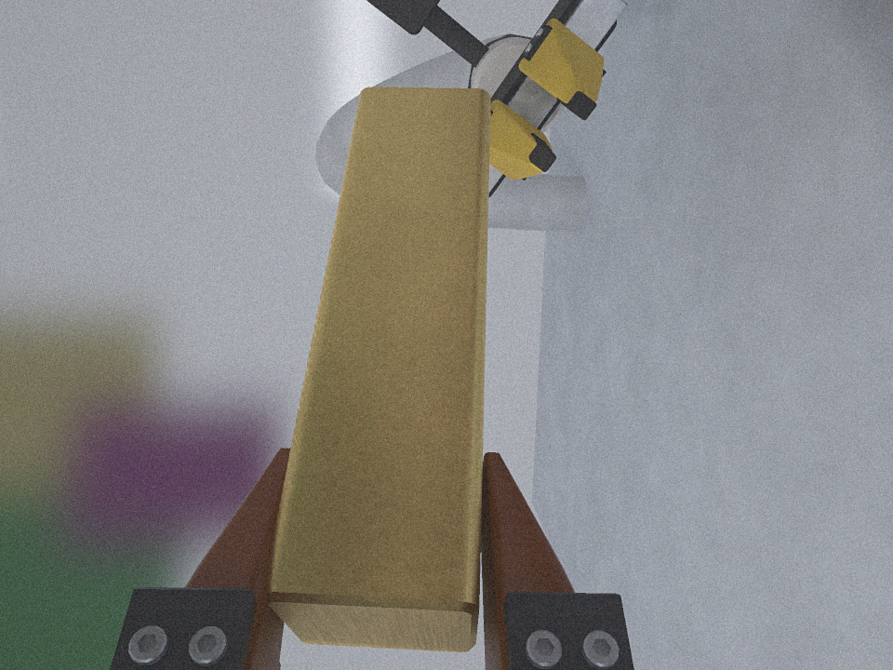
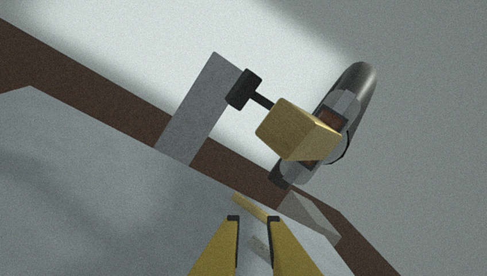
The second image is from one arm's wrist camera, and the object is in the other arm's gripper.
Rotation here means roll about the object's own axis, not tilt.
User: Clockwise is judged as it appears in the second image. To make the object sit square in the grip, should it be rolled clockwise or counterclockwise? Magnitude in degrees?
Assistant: Counterclockwise, 4 degrees
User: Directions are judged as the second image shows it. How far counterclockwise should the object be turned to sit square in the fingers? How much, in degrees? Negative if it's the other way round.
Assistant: 4
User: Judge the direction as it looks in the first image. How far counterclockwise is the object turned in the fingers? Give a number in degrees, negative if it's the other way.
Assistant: 4
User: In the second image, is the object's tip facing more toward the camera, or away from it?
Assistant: Toward
